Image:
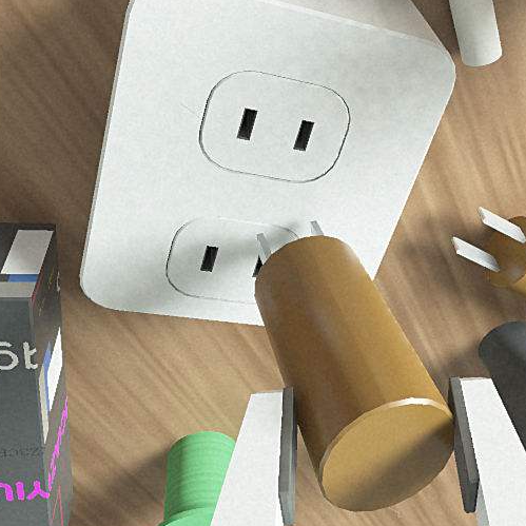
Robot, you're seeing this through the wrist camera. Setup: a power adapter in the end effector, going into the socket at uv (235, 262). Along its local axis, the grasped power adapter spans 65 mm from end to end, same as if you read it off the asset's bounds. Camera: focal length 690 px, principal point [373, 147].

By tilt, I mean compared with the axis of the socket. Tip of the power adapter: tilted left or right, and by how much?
Left by 10°

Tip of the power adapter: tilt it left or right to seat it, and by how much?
Right by 10°

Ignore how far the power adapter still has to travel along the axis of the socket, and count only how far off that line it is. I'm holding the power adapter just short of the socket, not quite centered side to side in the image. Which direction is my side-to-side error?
Rightward.

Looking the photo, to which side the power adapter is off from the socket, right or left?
Right

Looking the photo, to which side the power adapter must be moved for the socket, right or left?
Left

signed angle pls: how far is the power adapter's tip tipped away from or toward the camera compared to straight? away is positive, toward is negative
+4°

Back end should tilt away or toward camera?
away

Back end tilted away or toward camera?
toward

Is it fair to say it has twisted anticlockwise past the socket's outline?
Yes

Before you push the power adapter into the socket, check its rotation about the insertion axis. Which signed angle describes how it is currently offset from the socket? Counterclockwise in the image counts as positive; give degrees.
+20°

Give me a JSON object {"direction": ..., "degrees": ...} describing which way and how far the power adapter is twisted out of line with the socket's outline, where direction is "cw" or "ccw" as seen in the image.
{"direction": "ccw", "degrees": 20}

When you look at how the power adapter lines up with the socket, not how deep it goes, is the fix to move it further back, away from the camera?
Yes

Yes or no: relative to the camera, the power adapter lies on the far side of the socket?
No

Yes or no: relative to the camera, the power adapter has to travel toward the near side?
No
